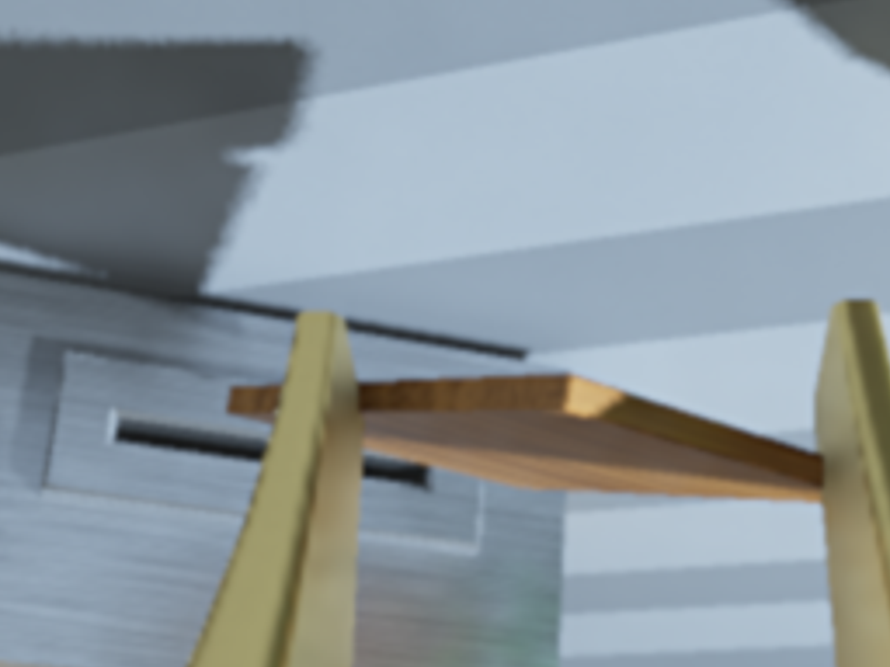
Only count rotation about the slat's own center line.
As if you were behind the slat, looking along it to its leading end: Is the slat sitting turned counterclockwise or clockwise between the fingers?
clockwise
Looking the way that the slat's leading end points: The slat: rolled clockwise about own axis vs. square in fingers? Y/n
yes
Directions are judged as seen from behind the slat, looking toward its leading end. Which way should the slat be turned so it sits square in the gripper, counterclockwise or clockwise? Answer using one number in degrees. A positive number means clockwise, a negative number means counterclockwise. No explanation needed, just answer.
-14.1
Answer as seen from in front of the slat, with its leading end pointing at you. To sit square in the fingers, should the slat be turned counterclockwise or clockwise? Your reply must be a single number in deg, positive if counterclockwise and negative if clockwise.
-14.1
